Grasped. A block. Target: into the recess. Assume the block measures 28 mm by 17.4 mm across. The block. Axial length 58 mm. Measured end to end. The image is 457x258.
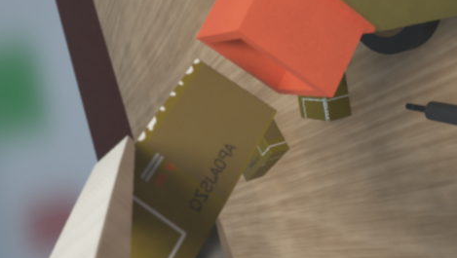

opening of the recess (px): (260, 66)
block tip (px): (228, 95)
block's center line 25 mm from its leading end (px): (187, 158)
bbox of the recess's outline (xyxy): [209, 38, 315, 90]
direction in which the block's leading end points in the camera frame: [0.54, -0.70, 0.47]
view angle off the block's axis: 59°
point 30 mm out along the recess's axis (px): (218, 149)
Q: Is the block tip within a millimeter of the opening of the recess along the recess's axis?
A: no
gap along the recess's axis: 14 mm
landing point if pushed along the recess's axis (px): (247, 57)
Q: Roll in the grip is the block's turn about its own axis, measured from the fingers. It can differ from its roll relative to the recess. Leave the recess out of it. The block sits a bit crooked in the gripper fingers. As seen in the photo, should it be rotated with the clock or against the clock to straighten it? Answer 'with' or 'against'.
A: with
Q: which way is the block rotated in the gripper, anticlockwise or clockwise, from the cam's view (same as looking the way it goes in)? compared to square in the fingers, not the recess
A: anticlockwise
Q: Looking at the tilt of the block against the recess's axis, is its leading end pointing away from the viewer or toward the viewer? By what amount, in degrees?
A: away, 19°
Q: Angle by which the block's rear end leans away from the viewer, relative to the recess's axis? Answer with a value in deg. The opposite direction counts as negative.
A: -19
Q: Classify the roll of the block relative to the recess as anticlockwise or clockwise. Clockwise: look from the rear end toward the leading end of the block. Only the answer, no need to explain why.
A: anticlockwise
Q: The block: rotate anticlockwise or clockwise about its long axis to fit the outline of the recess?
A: clockwise
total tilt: 19°
